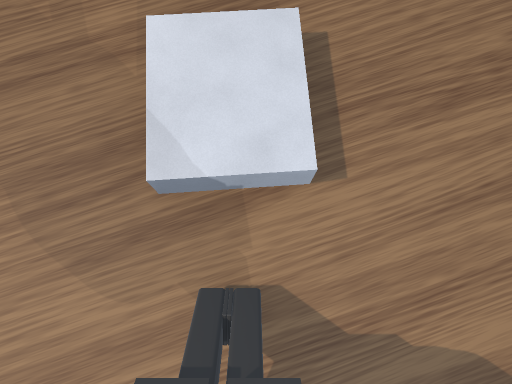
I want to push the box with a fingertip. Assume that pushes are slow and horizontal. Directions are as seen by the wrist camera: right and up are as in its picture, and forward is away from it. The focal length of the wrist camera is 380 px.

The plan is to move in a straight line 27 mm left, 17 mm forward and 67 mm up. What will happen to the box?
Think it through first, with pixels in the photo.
The push goes from (229, 301) to (178, 159).
In the photo, it goes mostly up.
The center of mass is at (228, 100).
The push's line passes left of the center of mass.
Pushing up, left of the center of mass, turns it clockwise.
Answer: It slides, and turns clockwise by about 15° (seen from above).
